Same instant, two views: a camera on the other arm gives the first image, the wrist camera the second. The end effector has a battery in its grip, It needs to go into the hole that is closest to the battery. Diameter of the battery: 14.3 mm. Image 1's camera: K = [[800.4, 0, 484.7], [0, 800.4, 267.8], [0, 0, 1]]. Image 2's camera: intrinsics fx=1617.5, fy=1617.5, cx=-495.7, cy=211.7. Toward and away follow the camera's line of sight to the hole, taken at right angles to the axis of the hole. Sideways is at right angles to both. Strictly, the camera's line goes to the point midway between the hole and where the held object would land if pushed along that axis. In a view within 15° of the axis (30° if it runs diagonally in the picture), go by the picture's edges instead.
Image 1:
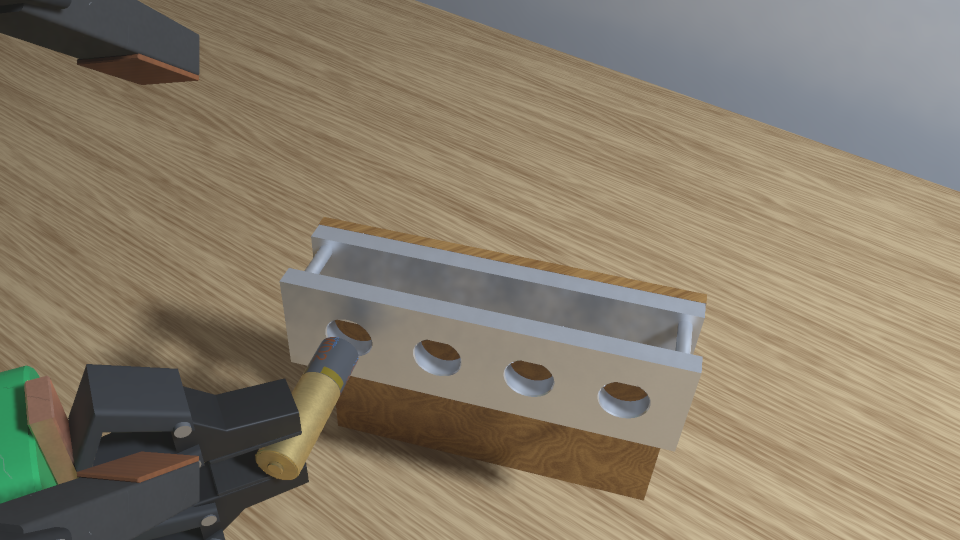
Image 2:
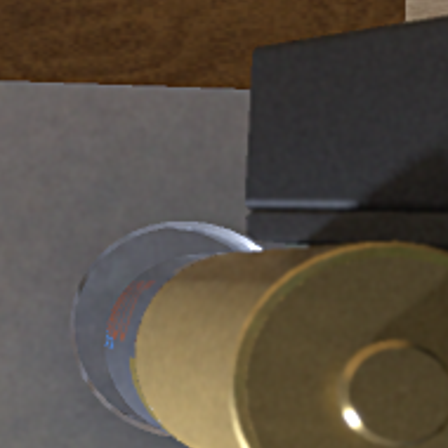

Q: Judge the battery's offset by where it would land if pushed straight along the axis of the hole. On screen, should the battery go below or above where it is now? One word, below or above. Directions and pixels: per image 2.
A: above
